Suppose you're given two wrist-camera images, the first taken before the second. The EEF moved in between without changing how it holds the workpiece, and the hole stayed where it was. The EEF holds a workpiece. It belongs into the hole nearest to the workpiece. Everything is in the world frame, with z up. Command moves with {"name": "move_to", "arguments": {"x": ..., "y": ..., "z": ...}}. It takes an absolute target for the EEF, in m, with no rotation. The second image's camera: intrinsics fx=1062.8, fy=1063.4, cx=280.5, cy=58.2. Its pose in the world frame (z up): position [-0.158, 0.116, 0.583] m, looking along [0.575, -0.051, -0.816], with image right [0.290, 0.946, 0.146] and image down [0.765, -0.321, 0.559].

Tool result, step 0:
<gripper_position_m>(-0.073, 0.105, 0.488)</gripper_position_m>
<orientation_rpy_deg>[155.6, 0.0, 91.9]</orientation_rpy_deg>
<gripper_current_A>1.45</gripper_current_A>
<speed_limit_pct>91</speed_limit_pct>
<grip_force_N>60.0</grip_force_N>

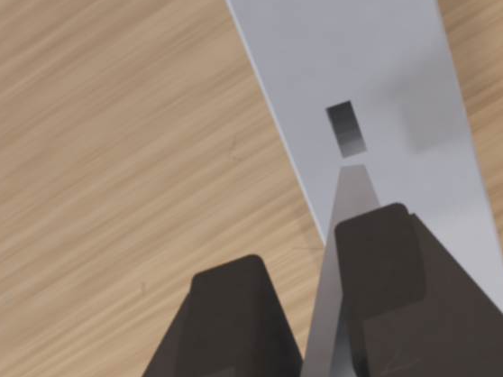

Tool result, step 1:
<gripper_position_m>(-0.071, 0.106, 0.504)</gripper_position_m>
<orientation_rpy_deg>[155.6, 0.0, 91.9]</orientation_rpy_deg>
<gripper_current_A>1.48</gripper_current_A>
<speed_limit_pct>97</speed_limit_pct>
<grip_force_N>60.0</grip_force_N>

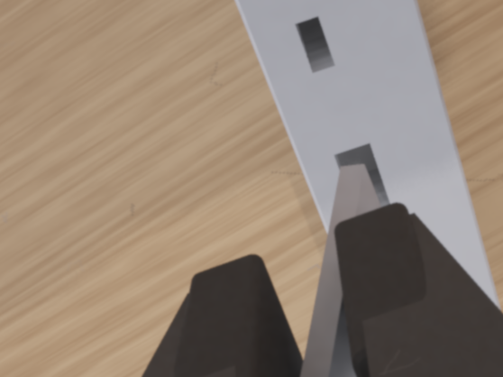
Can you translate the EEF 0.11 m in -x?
{"name": "move_to", "arguments": {"x": -0.181, "y": 0.106, "z": 0.504}}
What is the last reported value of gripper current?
1.48 A
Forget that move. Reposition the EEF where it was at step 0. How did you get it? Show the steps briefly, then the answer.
Now at (-0.071, 0.106, 0.504)
Move by (-0.002, -0.001, -0.016)
x: -0.071 - 0.002 = -0.073
y: 0.106 - 0.001 = 0.105
z: 0.504 - 0.016 = 0.488
Answer: {"name": "move_to", "arguments": {"x": -0.073, "y": 0.105, "z": 0.488}}
